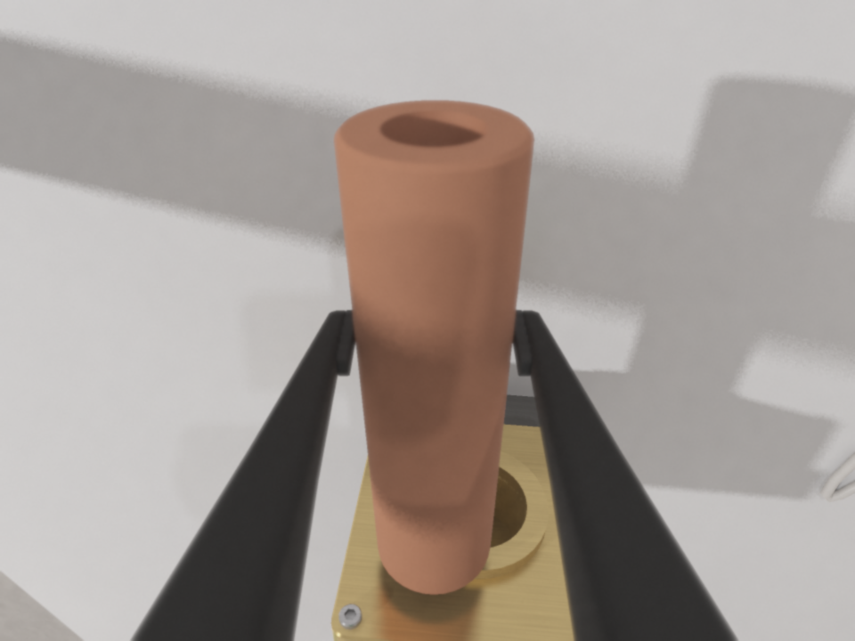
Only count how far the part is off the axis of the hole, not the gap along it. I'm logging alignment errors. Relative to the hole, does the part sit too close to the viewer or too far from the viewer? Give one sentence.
It sits too close to the viewer.

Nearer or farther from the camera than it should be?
nearer

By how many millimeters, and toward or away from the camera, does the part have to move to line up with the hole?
18.1 mm away from the camera.

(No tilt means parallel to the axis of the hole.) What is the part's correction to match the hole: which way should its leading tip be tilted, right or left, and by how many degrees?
Left, 1.7 degrees

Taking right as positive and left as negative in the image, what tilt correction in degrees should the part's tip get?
-1.7°

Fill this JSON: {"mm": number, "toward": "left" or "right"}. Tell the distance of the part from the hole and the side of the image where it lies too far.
{"mm": 11.6, "toward": "left"}

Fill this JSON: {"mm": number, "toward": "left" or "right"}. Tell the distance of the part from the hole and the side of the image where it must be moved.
{"mm": 11.6, "toward": "right"}

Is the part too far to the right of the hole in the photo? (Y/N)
N
